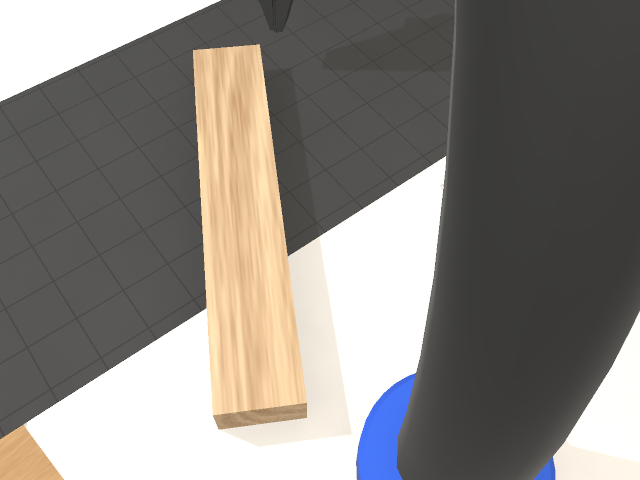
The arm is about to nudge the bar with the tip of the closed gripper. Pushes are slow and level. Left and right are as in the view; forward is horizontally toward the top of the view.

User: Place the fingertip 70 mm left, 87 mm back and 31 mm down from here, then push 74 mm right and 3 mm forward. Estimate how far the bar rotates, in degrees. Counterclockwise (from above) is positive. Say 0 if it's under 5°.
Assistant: -26
